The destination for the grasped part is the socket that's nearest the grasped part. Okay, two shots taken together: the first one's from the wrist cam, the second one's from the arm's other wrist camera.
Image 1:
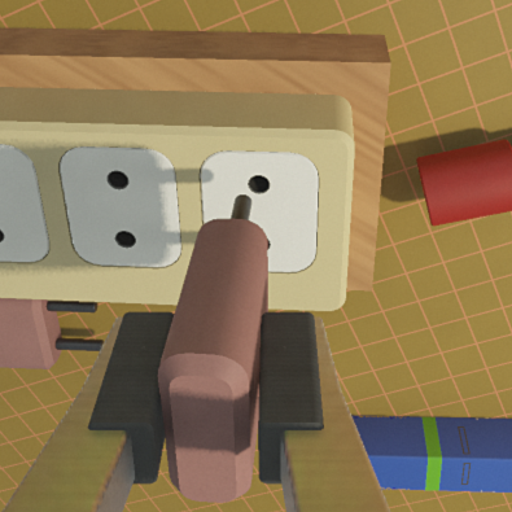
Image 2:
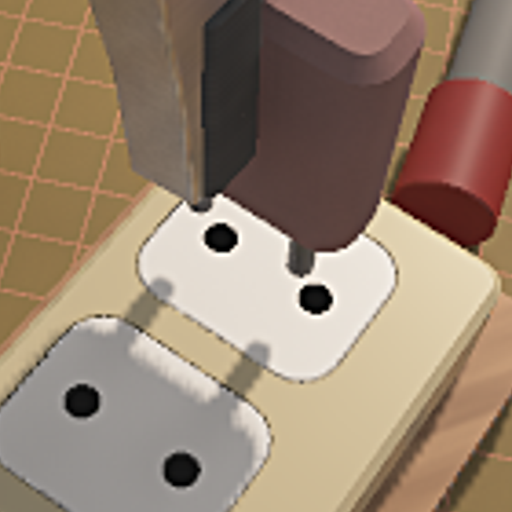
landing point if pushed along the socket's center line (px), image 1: x=248, y=206
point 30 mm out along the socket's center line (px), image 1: x=248, y=290
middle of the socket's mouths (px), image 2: x=267, y=267
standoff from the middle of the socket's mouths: 12 mm
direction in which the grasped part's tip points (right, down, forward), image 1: [0.08, -0.48, 0.88]
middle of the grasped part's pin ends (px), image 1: x=244, y=232
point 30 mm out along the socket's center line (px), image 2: x=283, y=165
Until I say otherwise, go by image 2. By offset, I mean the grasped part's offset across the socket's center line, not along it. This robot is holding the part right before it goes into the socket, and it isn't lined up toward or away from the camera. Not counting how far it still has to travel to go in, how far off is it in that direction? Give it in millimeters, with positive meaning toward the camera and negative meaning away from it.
+1 mm
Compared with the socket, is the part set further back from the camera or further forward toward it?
Further forward
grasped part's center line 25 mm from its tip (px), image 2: x=259, y=143
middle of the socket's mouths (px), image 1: x=259, y=215
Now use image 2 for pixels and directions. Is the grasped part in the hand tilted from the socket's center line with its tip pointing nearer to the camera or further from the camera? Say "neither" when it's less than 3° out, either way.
neither
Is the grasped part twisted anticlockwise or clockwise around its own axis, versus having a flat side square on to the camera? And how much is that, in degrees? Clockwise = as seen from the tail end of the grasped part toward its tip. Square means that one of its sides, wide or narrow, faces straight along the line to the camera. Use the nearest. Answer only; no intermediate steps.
30° clockwise
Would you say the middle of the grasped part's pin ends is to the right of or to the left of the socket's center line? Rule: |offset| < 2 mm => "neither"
left
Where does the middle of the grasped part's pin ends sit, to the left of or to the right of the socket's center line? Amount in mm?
4 mm left
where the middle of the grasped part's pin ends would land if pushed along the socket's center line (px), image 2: x=245, y=271
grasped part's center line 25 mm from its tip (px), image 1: x=231, y=301
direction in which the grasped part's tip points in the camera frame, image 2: [-0.07, 0.45, 0.89]
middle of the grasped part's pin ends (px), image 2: x=249, y=234
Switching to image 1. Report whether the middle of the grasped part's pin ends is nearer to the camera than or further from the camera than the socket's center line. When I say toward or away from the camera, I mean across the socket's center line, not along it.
nearer
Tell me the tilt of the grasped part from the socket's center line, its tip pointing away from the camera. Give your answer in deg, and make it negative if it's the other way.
0
